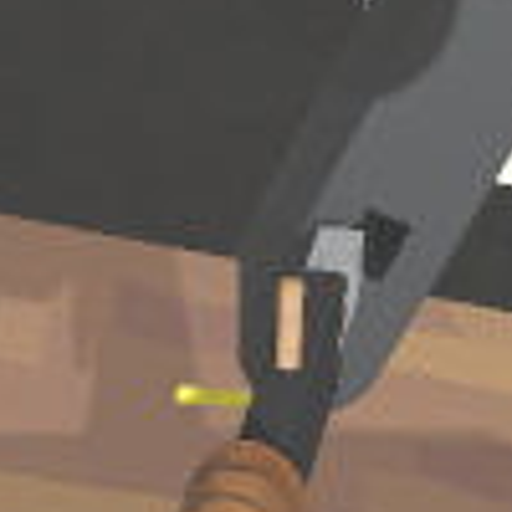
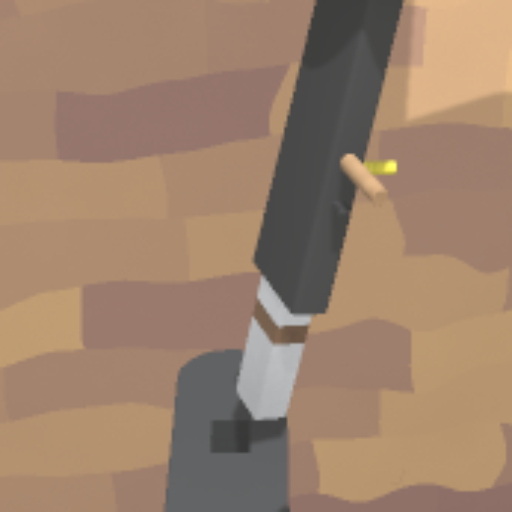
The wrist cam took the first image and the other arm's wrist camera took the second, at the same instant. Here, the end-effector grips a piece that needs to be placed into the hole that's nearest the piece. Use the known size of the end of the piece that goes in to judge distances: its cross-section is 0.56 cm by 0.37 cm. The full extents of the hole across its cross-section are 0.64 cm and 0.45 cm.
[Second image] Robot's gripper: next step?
Tilt the piece's rear end 12° left, pivoting on its tip. Turn it 24° clockwise, as seen from its rear end. Move the piece 3 mm left. Then push it straight in.
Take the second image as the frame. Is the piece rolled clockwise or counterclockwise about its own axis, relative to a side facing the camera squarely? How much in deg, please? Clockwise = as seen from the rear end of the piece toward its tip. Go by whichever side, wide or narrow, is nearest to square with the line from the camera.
counterclockwise, 31°
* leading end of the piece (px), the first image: [340, 256]
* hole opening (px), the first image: [373, 246]
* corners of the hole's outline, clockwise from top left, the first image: [367, 207], [412, 226], [379, 283], [335, 264]
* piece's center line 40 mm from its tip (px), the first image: [268, 475]
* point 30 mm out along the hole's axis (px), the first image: [394, 434]
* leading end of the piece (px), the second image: [260, 404]
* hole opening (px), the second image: [230, 436]
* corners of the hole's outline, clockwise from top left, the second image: [211, 420], [250, 420], [249, 452], [209, 452]
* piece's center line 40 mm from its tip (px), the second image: [344, 58]
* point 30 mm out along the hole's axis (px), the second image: [224, 190]
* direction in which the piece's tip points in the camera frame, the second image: [-0.20, 0.74, 0.64]
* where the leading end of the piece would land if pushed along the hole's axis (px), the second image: [260, 435]
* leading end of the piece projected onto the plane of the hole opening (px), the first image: [338, 233]
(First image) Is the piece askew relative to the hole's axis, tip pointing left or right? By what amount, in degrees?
right, 9°
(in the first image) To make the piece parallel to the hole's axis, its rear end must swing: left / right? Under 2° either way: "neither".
right
